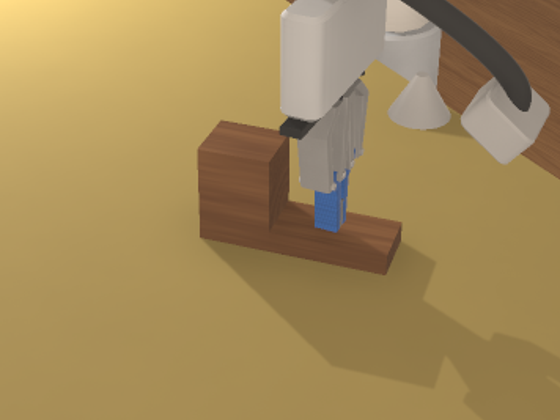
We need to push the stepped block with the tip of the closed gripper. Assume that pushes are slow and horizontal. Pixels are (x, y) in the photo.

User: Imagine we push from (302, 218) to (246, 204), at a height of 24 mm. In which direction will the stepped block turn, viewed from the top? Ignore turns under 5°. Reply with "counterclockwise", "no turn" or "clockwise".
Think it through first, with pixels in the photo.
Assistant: In the photo, it goes mostly left.
The center of mass is at (268, 199).
The push's line passes below the center of mass.
Pushing left, below the center of mass, turns it clockwise.
Answer: clockwise
